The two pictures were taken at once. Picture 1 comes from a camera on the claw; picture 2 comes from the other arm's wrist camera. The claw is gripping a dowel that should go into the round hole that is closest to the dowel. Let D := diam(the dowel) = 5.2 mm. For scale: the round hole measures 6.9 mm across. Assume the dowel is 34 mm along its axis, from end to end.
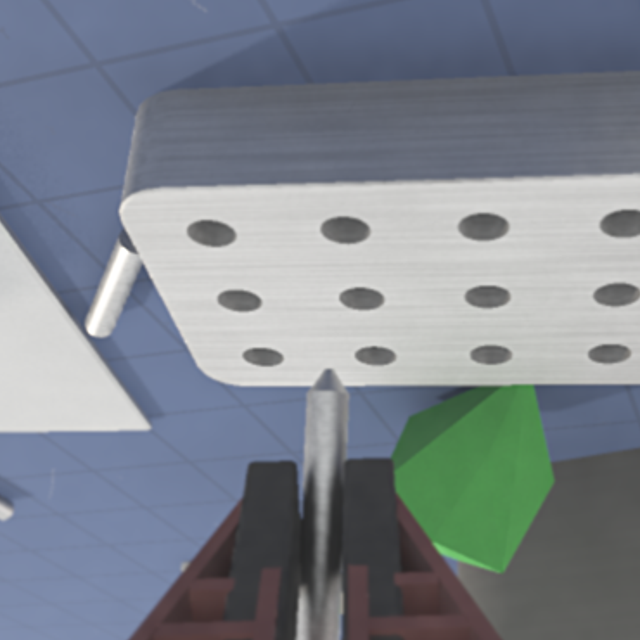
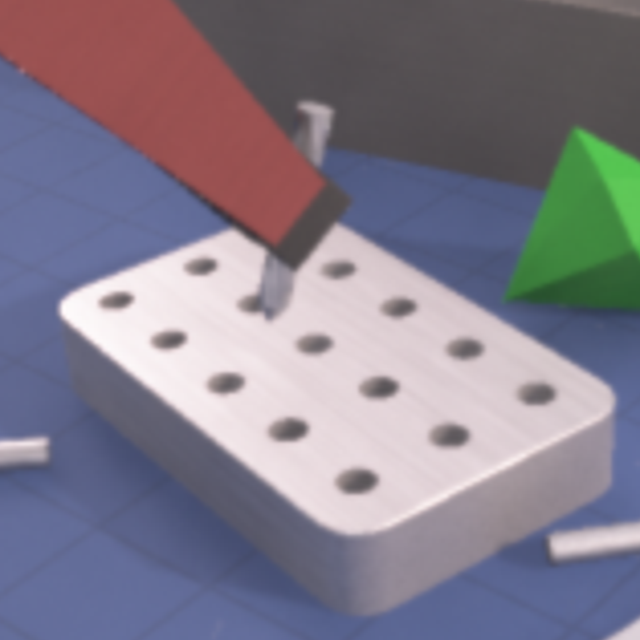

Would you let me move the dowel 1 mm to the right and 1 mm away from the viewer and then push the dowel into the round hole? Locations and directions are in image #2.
Not yet. Swing the dowel's rear end 15.5° to the left and 8.1° toward the viewer, pivoting on its tip. Then make that move, and guide it straight in.
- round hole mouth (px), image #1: [345, 230]
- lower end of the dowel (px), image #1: [329, 369]
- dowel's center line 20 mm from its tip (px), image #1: [322, 532]
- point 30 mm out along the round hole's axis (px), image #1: [331, 437]
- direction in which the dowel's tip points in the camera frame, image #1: [0.04, -0.98, 0.19]
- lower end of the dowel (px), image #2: [269, 320]
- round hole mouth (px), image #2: [288, 429]
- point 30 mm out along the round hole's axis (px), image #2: [273, 268]
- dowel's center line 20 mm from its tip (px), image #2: [295, 199]
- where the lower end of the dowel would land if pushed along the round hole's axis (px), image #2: [280, 435]
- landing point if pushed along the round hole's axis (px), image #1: [339, 222]
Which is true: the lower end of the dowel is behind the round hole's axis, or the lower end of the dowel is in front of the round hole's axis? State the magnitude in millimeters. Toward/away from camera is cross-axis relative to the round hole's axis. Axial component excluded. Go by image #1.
2 mm in front
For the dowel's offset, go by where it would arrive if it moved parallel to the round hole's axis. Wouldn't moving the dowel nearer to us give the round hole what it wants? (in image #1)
No
